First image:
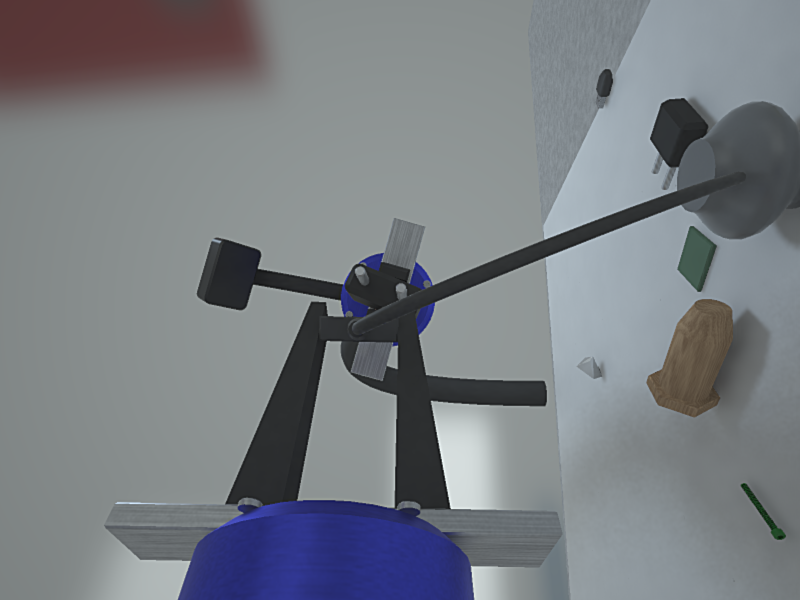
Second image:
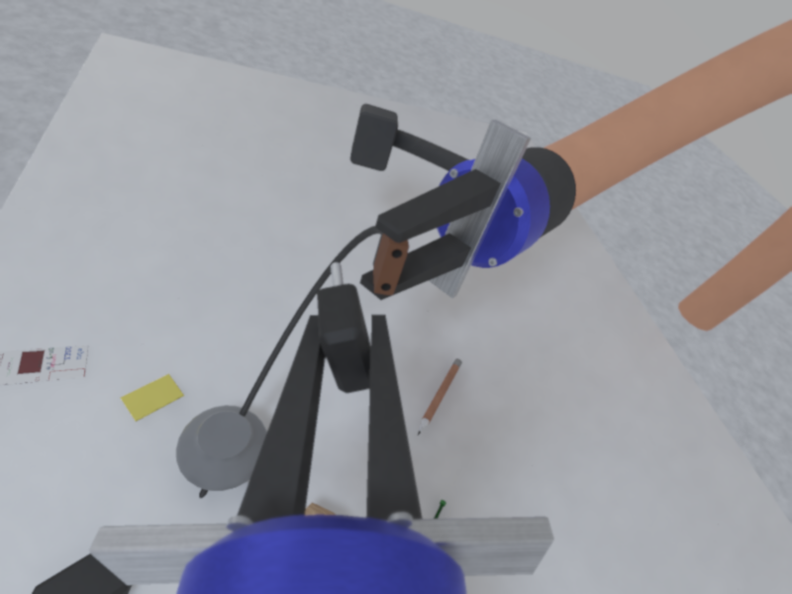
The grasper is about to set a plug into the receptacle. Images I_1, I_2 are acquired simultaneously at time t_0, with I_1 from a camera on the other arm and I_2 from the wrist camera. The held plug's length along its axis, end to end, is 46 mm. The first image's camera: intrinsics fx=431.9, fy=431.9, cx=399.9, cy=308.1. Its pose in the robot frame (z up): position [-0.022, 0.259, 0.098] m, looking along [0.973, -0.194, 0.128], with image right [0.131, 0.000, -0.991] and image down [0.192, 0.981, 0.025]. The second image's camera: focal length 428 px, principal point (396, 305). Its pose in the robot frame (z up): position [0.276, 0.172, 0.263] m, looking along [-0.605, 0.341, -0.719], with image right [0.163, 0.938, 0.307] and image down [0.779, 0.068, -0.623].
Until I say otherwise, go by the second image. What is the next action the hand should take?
Swing the plug's tail end 5 deg left and 4 deg closer to the camera, pivoting on its leading end. Roll it 22 deg clockwise, as seen from its tail end. Shift the plug 22 mm right and 1 mm closer to the camera. Then push it straight in.
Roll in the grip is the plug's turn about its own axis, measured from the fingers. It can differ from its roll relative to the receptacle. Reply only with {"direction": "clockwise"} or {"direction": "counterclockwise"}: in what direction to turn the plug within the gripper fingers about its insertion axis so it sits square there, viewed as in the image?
{"direction": "clockwise"}
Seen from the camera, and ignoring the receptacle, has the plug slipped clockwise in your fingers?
No
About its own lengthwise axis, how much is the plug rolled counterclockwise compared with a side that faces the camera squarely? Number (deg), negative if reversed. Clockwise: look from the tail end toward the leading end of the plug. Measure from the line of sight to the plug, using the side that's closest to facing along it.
+7
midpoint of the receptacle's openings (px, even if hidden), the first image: (363, 329)
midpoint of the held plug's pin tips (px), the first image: (380, 279)
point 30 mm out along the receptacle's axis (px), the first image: (368, 330)
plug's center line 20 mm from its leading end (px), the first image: (383, 289)
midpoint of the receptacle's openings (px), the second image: (391, 270)
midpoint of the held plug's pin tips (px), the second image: (340, 282)
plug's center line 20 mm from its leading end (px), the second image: (344, 316)
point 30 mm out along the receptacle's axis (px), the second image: (396, 317)
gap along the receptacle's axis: 6 mm
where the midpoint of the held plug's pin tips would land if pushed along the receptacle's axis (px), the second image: (341, 273)
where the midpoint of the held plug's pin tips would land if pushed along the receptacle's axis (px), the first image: (379, 277)
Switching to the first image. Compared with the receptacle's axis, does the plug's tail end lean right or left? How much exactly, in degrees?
2 deg right
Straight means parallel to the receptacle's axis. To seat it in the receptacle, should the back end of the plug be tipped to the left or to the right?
left
